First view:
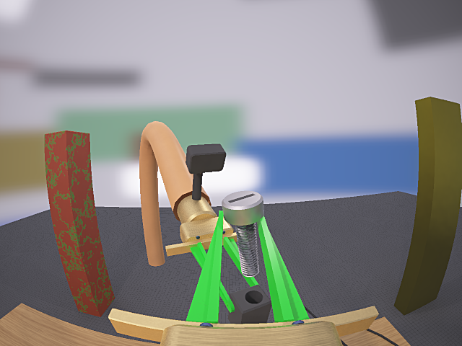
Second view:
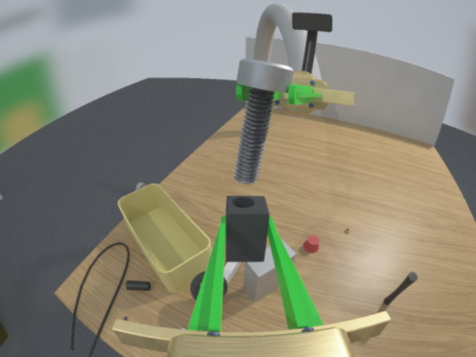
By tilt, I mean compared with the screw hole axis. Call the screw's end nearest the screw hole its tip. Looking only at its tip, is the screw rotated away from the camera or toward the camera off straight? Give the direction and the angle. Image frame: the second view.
Away from the camera, 5°

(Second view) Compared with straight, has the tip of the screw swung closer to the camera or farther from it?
farther

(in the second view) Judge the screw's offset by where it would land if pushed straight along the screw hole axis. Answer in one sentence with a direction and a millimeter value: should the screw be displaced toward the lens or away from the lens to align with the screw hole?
It should be displaced 12 mm away from the lens.

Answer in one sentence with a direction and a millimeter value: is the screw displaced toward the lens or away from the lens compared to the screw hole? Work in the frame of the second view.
It is displaced 12 mm toward the lens.

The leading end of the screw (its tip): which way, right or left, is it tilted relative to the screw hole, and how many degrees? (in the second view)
Left, 8°

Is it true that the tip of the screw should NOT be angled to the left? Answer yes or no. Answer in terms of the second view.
yes
